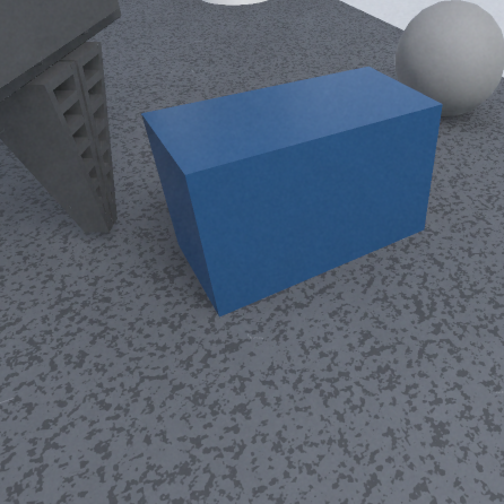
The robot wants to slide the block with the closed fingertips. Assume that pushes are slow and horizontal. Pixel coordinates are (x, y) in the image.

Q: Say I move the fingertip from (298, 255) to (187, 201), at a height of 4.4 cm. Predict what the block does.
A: It slides, and turns clockwise by about 20° (seen from above).

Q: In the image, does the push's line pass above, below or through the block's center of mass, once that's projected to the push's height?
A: Below it

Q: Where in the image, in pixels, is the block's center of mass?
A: (301, 179)

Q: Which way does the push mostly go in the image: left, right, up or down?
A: left
